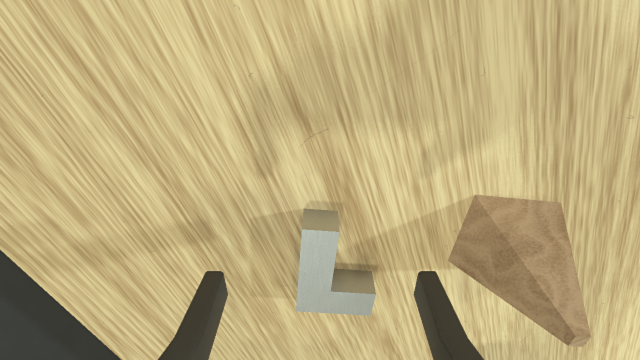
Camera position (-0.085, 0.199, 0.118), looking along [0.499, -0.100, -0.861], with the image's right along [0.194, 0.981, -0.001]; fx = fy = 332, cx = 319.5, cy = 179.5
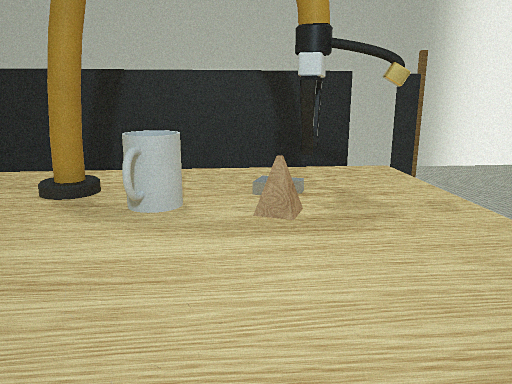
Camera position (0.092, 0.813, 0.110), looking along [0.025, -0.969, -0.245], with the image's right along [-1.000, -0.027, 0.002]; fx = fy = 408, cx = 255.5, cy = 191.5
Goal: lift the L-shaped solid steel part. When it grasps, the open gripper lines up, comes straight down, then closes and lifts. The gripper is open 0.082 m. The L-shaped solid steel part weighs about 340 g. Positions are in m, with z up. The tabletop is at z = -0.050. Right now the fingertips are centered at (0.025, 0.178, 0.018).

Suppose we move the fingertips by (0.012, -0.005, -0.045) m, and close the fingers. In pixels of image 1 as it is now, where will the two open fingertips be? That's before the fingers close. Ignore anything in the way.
(244, 238) and (388, 238)

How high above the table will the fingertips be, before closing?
0.023 m

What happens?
The fingers miss it, and close on air.

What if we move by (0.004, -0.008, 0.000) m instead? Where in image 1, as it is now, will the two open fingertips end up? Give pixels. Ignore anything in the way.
(211, 293) and (397, 293)

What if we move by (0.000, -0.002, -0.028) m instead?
(236, 241) and (398, 241)
